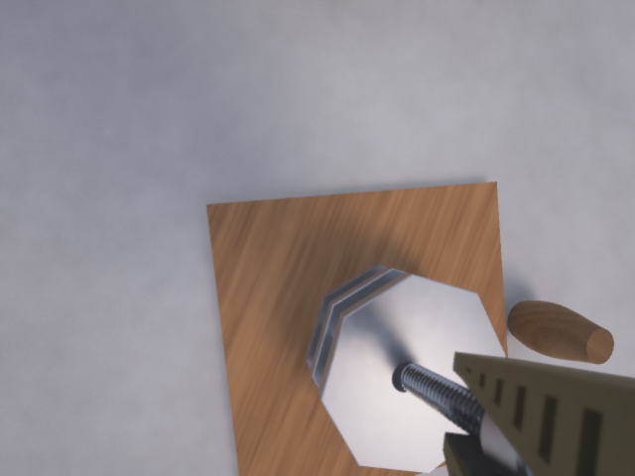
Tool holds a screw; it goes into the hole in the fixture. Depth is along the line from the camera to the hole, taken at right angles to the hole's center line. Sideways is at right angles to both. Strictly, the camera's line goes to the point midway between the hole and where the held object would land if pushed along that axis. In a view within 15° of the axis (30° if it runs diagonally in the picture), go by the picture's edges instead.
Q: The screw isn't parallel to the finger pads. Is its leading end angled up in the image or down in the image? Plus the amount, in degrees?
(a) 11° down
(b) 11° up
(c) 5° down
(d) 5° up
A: a
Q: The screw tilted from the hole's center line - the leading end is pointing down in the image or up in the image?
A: Down
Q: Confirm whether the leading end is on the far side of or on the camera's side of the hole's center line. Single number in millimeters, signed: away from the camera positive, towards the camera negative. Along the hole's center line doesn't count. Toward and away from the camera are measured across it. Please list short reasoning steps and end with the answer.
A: Leading end at (412, 377), hole at (405, 377)
Gap along the axis ≈ 1.0 mm
Pushed straight in, it lands at (411, 376)
Its miss has a component of 3.5 px away from the camera
Scale that way ≈ 2.51 px/mm
Offset = 3.5 / 2.51 = 1.4 mm
Final answer: 1.4
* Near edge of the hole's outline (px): (395, 367)
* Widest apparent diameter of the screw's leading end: 29 px
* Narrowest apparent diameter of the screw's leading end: 24 px
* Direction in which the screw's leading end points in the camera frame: [-0.23, 0.17, 0.96]
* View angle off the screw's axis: 35°
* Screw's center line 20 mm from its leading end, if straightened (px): (453, 416)
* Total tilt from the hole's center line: 11°
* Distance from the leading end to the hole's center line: 2.1 mm
